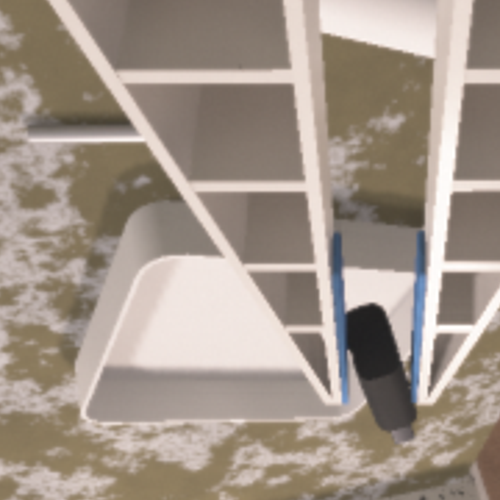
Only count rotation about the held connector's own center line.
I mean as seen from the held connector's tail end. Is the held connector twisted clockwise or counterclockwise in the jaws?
counterclockwise
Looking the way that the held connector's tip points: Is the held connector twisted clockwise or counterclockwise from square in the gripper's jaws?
counterclockwise
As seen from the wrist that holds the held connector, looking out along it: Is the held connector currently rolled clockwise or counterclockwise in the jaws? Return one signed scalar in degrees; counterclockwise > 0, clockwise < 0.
14.7
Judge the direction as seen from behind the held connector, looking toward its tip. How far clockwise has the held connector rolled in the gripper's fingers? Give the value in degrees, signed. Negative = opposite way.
-14.7
